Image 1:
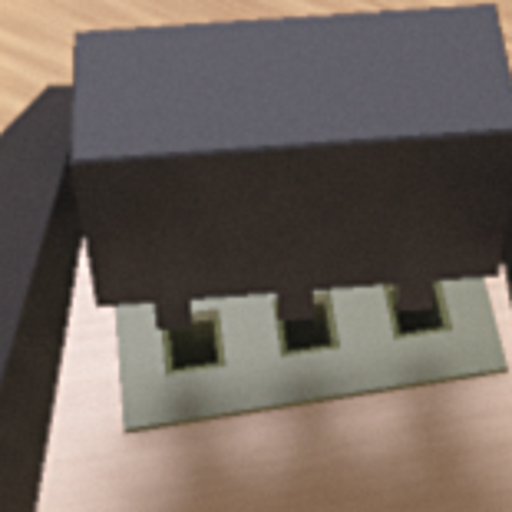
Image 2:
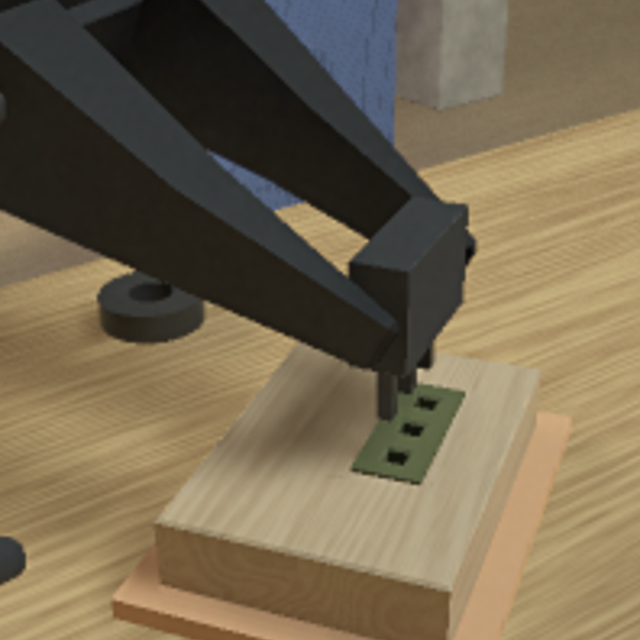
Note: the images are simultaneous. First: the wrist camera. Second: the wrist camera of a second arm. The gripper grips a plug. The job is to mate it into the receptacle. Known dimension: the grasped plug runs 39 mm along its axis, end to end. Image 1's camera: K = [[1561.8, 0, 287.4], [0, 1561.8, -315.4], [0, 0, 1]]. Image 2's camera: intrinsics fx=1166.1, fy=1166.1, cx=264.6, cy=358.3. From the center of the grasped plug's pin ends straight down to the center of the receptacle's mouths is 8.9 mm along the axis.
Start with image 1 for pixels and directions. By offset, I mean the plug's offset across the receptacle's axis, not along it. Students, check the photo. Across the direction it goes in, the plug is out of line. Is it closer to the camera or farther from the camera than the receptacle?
Closer
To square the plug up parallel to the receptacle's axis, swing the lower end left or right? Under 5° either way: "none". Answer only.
none
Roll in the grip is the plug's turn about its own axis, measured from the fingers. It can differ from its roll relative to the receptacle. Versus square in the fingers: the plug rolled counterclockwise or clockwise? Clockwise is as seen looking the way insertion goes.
counterclockwise
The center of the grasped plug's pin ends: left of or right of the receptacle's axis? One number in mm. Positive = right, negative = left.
-1
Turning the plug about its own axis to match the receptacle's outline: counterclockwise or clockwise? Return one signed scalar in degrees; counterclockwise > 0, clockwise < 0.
4.3
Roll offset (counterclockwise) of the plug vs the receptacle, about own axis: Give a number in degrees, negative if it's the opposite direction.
-4.3
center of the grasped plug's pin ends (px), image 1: (293, 302)
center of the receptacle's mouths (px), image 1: (305, 323)
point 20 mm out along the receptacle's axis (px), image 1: (305, 227)
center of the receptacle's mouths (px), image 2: (411, 427)
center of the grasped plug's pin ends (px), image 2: (406, 389)
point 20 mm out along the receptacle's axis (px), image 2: (413, 351)
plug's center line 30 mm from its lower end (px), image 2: (410, 269)
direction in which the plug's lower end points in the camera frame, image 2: [0.03, 0.87, 0.50]
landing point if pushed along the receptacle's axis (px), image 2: (405, 422)
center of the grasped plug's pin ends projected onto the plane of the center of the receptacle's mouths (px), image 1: (294, 342)
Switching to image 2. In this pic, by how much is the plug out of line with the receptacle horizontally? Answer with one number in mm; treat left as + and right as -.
+1 mm
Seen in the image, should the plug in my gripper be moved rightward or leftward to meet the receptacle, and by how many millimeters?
Rightward, 1 mm
